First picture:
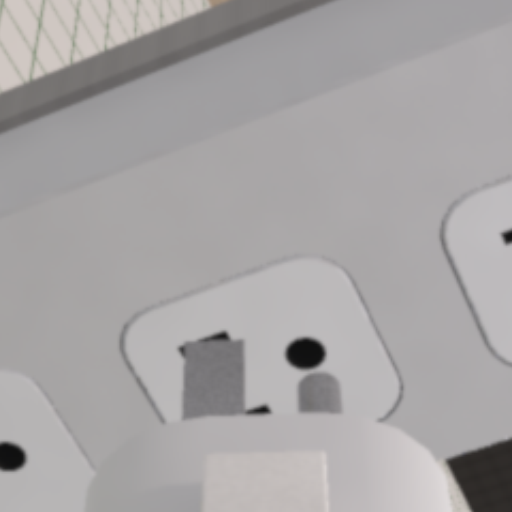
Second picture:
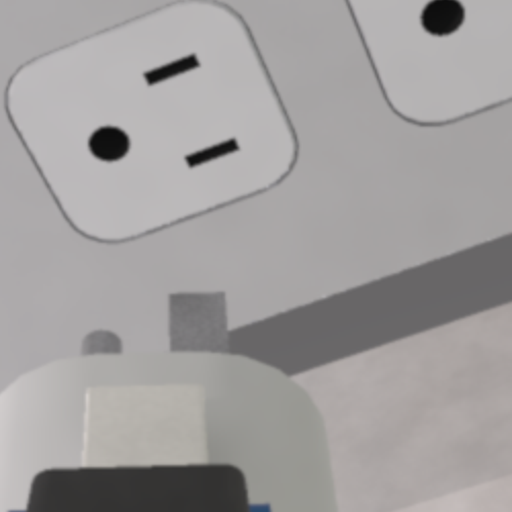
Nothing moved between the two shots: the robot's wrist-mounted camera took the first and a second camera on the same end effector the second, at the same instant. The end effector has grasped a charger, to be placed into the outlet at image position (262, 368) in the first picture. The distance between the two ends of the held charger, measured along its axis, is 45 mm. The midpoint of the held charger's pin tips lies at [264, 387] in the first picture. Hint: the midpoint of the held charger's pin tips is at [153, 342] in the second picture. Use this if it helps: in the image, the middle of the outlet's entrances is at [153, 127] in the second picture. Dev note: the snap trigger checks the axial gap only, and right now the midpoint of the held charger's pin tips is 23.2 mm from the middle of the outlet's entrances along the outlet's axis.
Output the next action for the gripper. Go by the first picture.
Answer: Turn the charger 22° counterclockwise, as seen from its tail end. Shift the charger 15.1 mm to the far side. Then slide it straight in.
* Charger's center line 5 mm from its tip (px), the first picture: [265, 418]
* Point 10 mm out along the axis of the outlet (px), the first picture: [262, 418]
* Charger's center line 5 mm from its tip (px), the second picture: [153, 369]
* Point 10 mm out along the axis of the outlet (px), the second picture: [154, 170]
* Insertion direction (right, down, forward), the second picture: [-0.01, -0.57, 0.82]
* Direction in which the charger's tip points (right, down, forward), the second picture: [0.01, -0.54, 0.84]
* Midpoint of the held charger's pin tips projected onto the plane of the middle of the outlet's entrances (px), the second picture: [150, 229]
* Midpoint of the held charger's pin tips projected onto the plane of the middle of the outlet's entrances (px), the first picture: [265, 269]
